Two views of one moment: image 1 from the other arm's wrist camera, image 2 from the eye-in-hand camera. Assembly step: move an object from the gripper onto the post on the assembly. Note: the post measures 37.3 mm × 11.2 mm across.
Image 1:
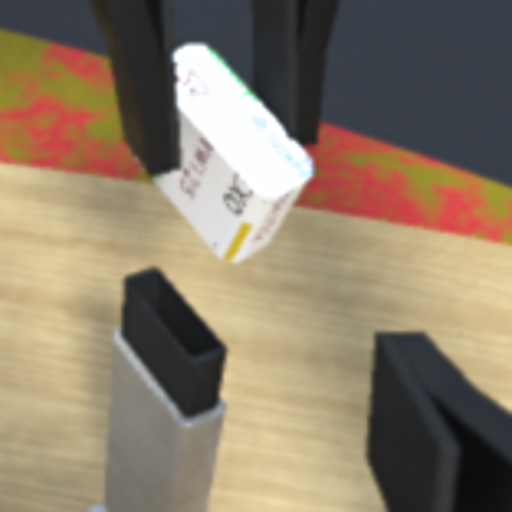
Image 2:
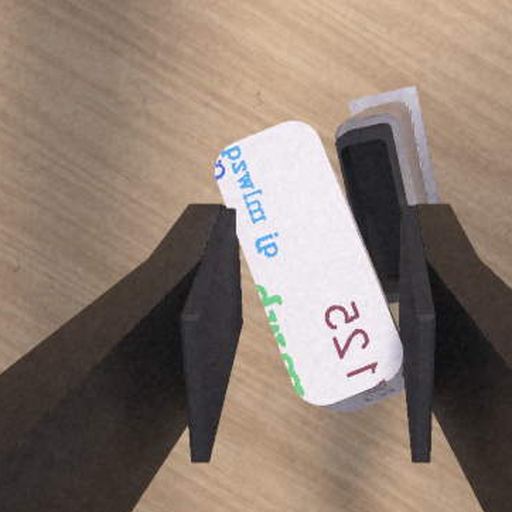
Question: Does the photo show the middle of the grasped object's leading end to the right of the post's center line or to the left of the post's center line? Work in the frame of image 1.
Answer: Right
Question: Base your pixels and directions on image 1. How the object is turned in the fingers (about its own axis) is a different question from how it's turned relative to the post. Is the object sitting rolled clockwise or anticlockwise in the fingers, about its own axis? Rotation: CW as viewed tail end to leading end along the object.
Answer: Anticlockwise
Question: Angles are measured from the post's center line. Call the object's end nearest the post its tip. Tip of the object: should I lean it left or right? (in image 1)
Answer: Right.
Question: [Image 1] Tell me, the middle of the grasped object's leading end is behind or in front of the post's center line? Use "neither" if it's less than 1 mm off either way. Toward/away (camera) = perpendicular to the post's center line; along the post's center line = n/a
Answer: Behind
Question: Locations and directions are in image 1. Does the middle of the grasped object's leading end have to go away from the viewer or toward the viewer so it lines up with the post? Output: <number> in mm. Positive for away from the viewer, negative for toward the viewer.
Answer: -10.3
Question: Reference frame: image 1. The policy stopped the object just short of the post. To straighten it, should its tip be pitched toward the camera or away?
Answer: Its tip should be pitched toward the camera.
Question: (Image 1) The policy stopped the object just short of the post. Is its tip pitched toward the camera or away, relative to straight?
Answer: Its tip is pitched away from the camera.
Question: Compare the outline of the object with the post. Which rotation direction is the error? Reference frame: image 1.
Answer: Counterclockwise
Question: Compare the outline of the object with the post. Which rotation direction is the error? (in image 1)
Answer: Counterclockwise
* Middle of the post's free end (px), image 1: [174, 312]
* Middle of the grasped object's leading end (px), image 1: [199, 188]
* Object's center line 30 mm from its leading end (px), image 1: [230, 120]
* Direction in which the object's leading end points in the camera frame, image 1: [-0.21, 0.34, 0.92]
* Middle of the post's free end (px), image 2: [378, 218]
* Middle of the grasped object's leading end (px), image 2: [332, 291]
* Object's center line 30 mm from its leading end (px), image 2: [307, 260]
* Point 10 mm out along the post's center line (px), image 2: [375, 225]
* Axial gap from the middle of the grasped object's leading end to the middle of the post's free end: 34.2 mm
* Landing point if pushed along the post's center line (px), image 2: [347, 256]
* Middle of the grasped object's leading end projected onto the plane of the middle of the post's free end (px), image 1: [187, 288]
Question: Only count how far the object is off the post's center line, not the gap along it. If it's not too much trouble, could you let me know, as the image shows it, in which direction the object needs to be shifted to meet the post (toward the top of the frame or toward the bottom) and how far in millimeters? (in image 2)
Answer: Toward the top of the frame, 8.3 mm
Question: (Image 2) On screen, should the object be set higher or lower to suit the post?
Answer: higher
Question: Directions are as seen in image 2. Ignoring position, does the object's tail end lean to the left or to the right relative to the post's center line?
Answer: Left
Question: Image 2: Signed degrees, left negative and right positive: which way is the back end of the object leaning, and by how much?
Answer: -2°
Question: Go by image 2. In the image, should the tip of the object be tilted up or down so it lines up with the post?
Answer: up
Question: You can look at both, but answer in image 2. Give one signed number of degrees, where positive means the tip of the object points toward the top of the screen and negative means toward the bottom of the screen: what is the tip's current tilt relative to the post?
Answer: -21
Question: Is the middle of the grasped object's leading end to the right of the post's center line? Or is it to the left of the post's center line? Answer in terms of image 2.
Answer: Left
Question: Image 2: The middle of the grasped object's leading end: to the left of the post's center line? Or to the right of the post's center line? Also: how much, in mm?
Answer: Left, 6.6 mm
